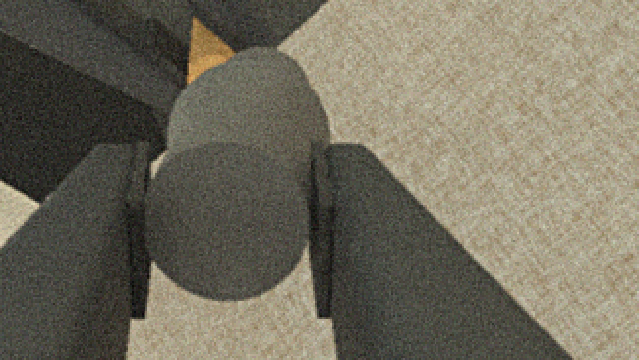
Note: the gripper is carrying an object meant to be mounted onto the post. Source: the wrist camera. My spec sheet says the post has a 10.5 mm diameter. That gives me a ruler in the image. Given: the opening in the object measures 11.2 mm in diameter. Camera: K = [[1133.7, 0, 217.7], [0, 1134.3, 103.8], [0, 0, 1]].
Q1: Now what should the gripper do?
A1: Tilt the object's back end 5.2° right and 9.6° away from the camera, pivoting on its leading end. Move the object 9 mm left and 1 mm towards the camera. Then guide it straight on.
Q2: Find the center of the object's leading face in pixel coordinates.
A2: (261, 95)
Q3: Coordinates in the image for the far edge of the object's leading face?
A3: (261, 142)
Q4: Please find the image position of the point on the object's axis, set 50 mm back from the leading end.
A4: (240, 169)
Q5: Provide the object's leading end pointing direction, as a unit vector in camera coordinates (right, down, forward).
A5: [0.10, -0.23, 0.97]
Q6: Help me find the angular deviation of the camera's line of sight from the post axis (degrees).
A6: 21.8°
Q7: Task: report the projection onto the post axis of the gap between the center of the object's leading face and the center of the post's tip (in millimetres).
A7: 7 mm
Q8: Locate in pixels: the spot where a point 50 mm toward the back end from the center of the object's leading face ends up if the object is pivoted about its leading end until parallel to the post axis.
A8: (270, 220)
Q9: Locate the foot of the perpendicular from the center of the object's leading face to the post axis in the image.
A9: (213, 93)
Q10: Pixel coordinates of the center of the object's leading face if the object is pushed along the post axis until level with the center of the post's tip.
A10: (260, 81)
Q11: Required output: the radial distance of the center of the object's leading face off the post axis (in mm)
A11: 9 mm
